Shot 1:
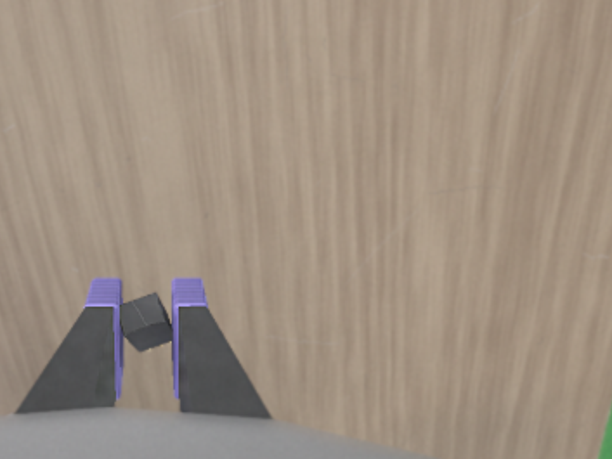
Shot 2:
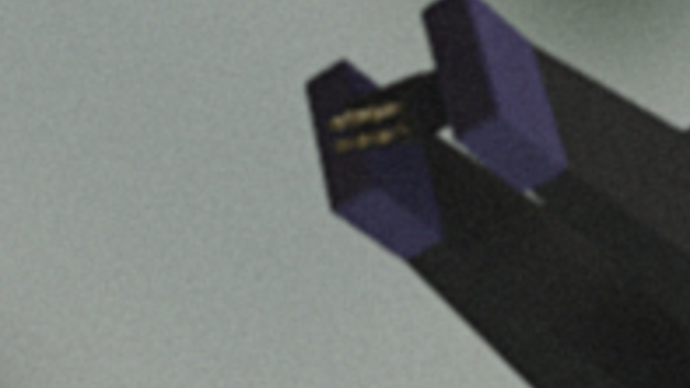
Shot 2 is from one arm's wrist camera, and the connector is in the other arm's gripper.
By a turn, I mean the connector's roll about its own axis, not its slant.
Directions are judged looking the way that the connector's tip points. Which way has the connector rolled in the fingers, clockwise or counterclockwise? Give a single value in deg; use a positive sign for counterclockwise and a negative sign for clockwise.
18
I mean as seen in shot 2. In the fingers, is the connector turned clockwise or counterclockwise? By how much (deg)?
Clockwise, 18°
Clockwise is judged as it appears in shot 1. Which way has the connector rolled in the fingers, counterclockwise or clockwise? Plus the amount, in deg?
Counterclockwise, 18°
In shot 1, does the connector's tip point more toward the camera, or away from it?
Away
